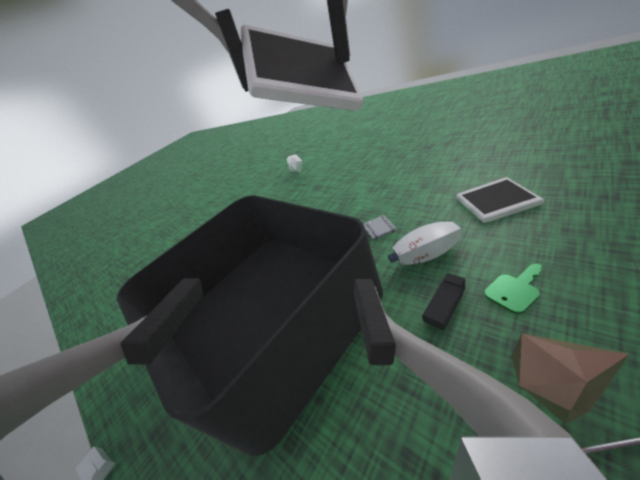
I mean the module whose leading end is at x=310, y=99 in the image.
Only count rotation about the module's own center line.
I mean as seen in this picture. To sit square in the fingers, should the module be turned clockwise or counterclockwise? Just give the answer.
counterclockwise
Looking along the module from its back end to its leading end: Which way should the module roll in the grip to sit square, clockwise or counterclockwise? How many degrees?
26° clockwise
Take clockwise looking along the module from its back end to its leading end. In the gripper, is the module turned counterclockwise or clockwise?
counterclockwise
